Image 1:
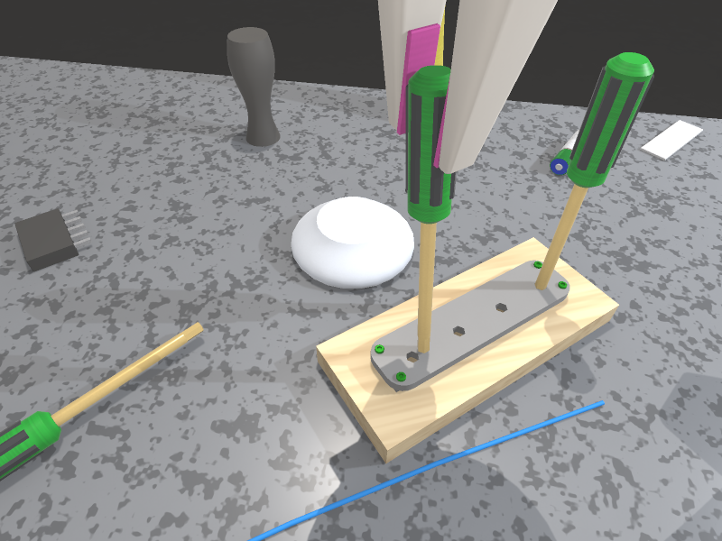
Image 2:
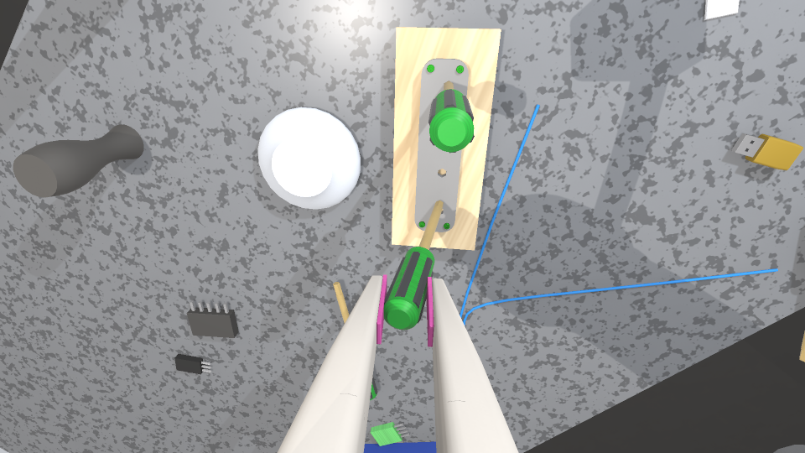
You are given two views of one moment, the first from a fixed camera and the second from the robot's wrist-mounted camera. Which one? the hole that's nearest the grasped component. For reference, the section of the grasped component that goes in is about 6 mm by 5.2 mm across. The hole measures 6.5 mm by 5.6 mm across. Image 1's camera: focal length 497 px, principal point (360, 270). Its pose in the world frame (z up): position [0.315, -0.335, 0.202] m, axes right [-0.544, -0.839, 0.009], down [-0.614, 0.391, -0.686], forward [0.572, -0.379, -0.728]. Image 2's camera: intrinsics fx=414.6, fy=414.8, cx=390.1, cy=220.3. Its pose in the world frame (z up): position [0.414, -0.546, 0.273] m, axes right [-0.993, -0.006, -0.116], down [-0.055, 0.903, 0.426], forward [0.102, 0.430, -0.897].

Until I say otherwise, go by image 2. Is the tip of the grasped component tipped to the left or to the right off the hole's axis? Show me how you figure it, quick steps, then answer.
Tip at (439, 203)
50 mm back along its center line: (428, 236)
If it were straight, that would be at (438, 237)
The difference has a component of 10.5 px to the left
At about 1.72 px/mm, that's 10.5 / 1.72 = 6.1 mm
Its back end leans asin(6.1 / 50) = 7° that way, so its tip points to the right
Final answer: Right
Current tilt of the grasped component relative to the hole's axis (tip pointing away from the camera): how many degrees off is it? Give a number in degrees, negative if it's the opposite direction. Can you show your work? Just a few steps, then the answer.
If it were straight, the grasped component would be seen about 23° from end-on
It's seen about 23° from end-on
Its back end leans 23 - 23 = 0°
Final answer: 0
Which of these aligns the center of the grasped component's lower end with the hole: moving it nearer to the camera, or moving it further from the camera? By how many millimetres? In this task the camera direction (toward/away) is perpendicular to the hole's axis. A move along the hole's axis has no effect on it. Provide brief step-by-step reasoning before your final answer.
Image 2: tip at (439, 203), hole at (439, 211)
Image 1: tip at (423, 349), hole at (412, 356)
Let g be the gap along the axis, d the offset away from image 2's camera, and s the offset to the right in image 2
s ≈ 0.2 mm
In image 2 it looks -5.0 mm out along the axis: 0.41 g + 0.91 d = -5.0
In image 1 it looks 4.5 mm out along the axis: 0.56 g - 0.6 d - 0.57 s = 4.5
Solving: g = 1.6 mm, d = -6.2 mm
Final answer: Further, 6.2 mm
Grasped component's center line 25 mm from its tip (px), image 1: (424, 311)
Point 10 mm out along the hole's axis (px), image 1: (414, 344)
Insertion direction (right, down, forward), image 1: [-0.01, 0.69, 0.73]
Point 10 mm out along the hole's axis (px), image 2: (439, 217)
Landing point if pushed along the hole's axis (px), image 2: (439, 203)
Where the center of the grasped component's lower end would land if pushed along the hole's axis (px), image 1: (423, 350)
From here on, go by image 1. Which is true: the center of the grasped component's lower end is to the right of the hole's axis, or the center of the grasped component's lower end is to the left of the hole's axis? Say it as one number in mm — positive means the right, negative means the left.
4.3
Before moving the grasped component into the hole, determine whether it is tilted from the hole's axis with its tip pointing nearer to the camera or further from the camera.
Nearer
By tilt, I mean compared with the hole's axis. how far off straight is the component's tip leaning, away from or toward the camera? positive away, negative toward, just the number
-5°
